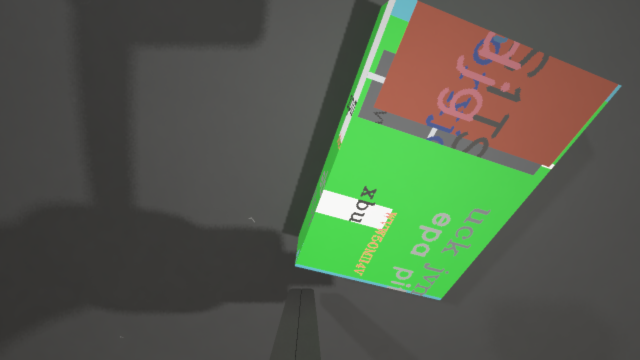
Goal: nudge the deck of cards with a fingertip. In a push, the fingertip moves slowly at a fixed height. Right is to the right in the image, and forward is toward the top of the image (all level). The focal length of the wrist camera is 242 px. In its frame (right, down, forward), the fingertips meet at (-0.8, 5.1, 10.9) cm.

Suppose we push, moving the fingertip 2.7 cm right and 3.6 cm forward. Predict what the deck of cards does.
It slides along with almost no turn.

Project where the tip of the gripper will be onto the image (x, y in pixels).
(369, 229)
